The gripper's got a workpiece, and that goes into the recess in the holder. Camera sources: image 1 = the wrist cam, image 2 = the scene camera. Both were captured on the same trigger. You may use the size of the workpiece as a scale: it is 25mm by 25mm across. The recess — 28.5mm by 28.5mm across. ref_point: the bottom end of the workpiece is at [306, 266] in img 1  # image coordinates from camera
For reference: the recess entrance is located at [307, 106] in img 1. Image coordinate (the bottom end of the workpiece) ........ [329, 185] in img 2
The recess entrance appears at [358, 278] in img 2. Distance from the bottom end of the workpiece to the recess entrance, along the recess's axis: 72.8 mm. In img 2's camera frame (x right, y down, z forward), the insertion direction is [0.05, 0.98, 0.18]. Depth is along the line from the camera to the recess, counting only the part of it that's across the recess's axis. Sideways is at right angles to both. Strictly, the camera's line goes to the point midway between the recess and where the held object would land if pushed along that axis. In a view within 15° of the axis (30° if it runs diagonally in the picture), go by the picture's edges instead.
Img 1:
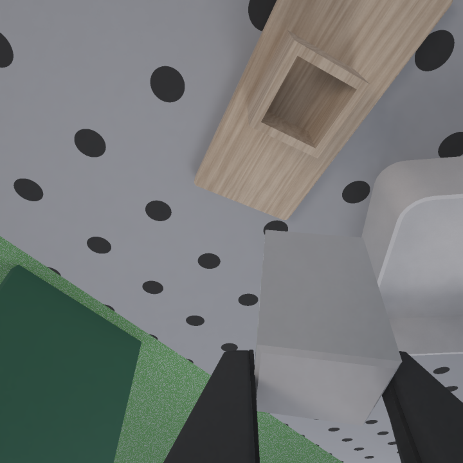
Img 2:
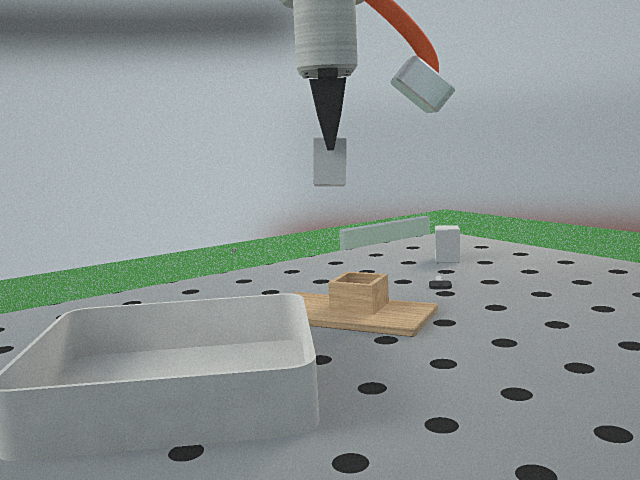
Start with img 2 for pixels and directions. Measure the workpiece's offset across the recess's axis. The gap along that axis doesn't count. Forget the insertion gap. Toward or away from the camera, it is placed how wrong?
Too far away from the camera

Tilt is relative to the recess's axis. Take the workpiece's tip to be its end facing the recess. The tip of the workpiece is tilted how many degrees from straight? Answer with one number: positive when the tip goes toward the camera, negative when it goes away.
+7°

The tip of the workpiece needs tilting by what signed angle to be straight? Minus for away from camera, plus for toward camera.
-7°

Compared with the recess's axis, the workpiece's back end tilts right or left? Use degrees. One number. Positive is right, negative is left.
3

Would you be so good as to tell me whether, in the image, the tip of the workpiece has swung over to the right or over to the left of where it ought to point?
It has swung 3° over to the left.

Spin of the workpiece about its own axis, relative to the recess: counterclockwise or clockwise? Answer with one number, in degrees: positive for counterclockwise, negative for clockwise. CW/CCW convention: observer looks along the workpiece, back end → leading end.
26
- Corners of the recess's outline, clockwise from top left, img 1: [297, 55], [356, 89], [315, 148], [260, 122]
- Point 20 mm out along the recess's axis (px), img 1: [316, 125]
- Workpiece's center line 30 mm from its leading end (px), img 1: [314, 363]
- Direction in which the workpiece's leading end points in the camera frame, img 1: [0.13, -0.60, 0.79]
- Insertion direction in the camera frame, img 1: [0.00, -0.66, 0.75]
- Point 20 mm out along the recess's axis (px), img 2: [357, 253]
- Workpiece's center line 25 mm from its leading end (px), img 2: [329, 153]
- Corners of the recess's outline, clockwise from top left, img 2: [334, 281], [348, 272], [381, 274], [368, 283]
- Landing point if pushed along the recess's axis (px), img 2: [333, 276]
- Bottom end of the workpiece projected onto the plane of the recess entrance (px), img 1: [278, 149]
